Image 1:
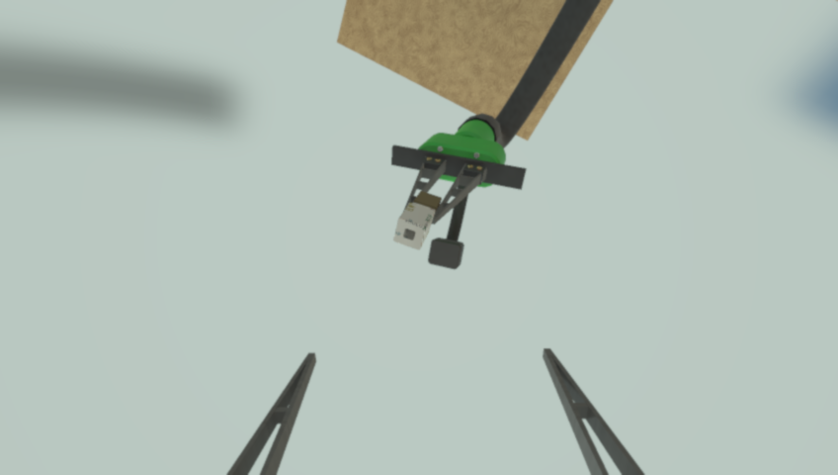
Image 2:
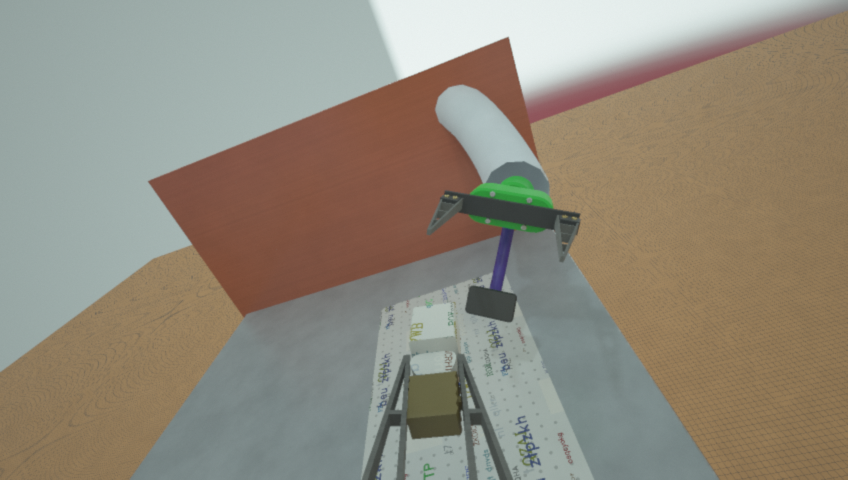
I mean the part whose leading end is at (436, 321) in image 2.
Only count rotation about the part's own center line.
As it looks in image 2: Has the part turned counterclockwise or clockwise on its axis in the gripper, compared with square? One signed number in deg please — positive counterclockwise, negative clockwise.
9

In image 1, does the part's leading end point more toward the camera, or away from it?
Toward

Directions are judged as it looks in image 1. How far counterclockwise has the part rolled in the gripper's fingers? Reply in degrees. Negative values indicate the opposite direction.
-9
